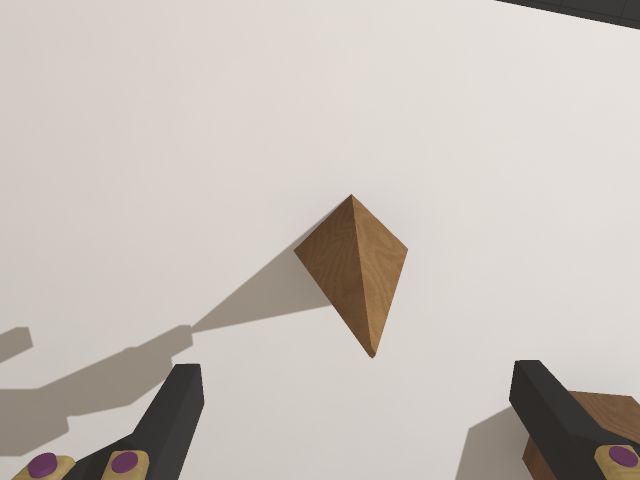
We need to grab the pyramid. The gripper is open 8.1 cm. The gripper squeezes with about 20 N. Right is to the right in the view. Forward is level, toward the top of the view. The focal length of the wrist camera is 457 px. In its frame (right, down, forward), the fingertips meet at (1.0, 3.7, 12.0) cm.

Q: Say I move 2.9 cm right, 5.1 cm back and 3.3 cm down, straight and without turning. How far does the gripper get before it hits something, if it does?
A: All the way
